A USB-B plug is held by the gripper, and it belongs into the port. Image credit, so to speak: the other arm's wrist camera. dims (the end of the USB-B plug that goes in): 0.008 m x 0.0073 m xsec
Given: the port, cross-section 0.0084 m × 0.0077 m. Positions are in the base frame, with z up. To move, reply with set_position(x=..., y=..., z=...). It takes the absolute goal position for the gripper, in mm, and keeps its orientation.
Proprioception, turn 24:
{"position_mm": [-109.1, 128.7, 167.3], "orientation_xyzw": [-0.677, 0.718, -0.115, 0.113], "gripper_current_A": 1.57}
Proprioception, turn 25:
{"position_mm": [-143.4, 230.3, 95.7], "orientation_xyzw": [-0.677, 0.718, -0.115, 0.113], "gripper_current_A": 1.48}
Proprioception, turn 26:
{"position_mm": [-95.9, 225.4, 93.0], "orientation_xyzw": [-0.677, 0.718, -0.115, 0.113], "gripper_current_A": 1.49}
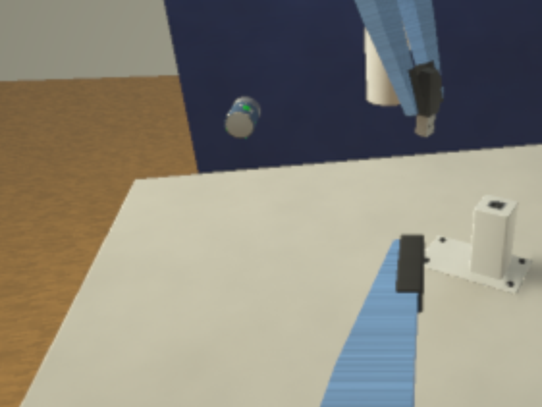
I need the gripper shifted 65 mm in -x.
set_position(x=-160.9, y=225.4, z=93.0)

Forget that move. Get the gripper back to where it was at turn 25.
set_position(x=-143.4, y=230.3, z=95.7)
